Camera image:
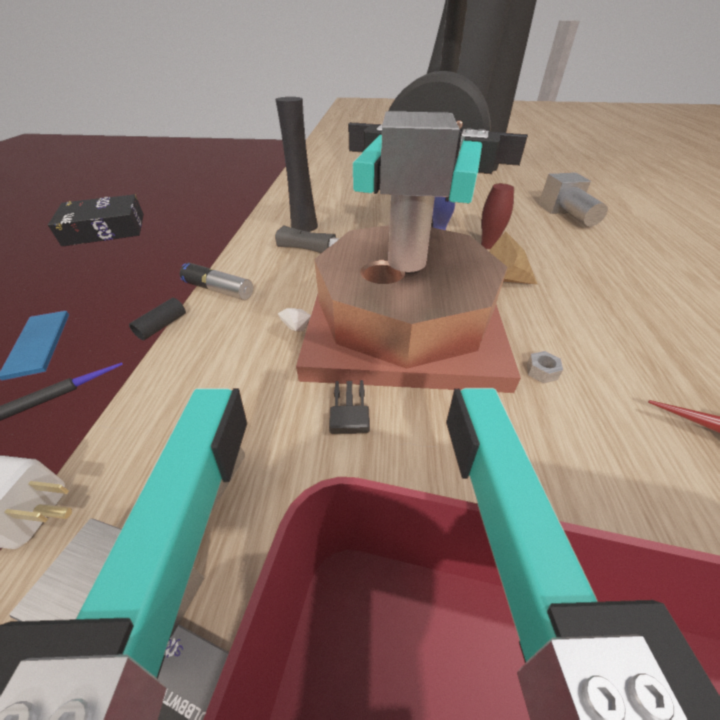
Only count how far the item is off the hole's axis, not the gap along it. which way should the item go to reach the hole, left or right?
left
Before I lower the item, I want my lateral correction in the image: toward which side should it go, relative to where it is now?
The left.
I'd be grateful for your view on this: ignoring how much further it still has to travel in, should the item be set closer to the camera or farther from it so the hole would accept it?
closer
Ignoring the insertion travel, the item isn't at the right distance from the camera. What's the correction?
Bring it closer to the camera.
